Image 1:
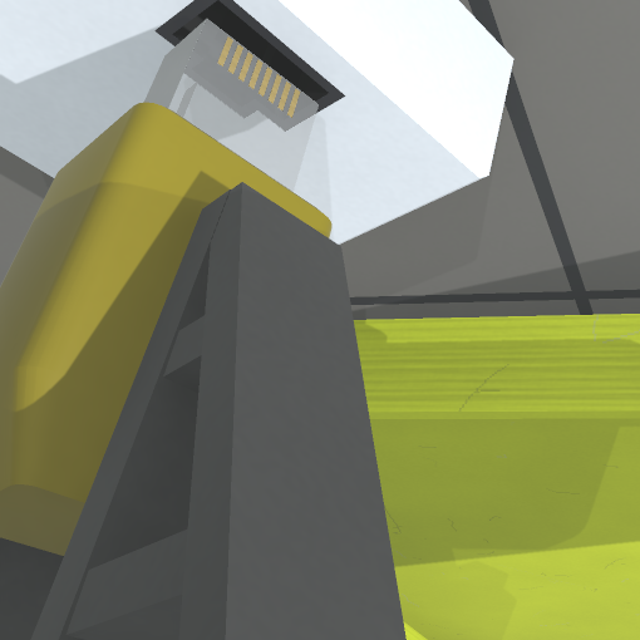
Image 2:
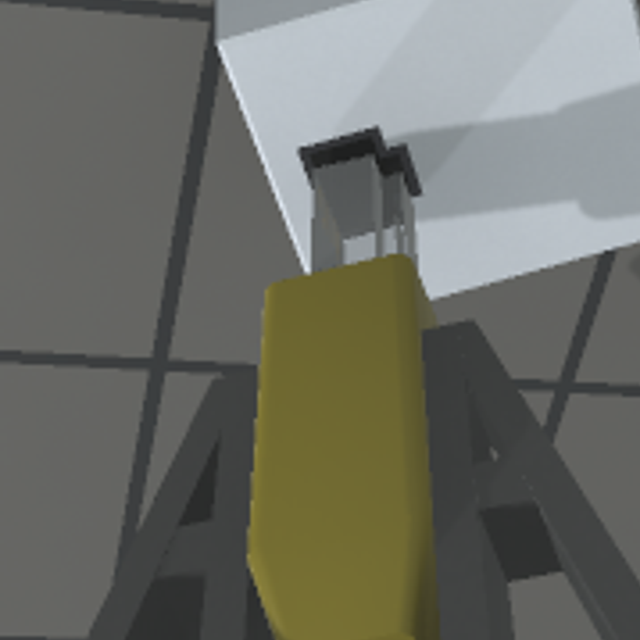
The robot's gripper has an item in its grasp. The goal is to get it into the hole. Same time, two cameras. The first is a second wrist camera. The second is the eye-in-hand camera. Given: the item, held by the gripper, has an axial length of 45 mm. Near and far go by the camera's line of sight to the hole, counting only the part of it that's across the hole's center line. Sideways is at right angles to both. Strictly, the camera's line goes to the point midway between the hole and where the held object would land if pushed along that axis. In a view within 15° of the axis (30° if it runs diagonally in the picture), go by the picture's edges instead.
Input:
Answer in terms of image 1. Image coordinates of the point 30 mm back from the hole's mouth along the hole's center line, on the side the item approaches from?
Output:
(137, 333)

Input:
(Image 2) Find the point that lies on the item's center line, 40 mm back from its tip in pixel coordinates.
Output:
(366, 620)

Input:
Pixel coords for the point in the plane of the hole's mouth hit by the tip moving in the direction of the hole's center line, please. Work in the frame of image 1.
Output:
(250, 64)

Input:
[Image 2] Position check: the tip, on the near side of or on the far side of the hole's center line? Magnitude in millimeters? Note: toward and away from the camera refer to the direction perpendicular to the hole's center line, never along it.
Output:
0.0 mm

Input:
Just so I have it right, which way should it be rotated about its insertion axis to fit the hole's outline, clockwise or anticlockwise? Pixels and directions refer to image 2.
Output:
Clockwise

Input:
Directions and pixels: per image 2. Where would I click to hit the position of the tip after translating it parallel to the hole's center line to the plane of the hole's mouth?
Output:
(356, 185)

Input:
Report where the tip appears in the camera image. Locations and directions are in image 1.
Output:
(244, 79)

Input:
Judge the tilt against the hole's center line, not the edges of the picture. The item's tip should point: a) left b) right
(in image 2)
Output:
a

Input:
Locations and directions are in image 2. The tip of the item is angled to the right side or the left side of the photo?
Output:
It is angled to the right side.

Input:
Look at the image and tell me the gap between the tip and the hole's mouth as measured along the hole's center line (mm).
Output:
2.0 mm

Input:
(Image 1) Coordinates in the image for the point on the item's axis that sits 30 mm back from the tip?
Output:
(145, 347)

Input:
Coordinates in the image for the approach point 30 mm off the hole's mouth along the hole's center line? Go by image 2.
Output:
(387, 458)

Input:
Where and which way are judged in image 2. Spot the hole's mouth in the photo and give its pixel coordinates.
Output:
(354, 185)

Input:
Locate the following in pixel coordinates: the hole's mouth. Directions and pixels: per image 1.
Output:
(253, 64)

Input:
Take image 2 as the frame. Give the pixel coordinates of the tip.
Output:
(358, 199)
